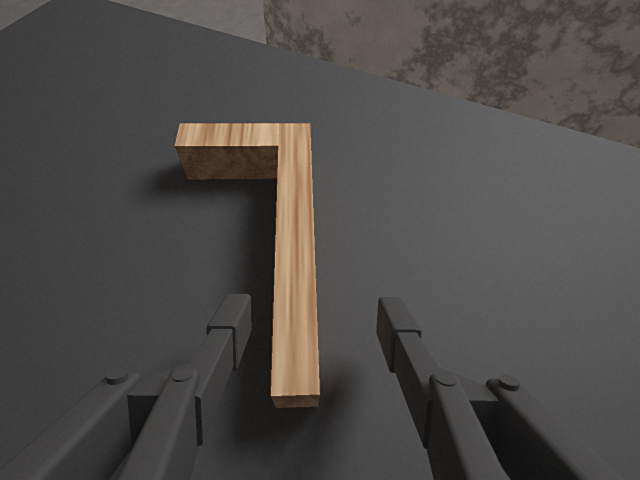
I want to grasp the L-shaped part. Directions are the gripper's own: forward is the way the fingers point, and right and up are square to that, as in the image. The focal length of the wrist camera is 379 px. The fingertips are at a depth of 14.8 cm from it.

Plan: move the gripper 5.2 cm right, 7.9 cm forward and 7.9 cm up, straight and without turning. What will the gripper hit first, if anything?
The L-shaped part
